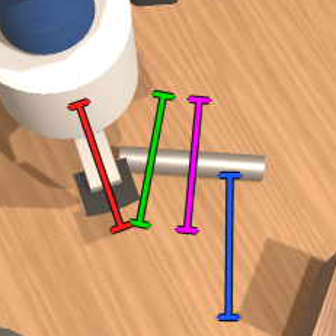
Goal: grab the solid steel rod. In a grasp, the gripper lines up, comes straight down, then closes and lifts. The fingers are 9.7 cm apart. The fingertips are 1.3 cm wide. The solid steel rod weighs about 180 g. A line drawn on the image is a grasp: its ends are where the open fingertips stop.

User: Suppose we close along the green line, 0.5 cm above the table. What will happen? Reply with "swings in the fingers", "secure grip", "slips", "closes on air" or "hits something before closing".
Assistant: secure grip
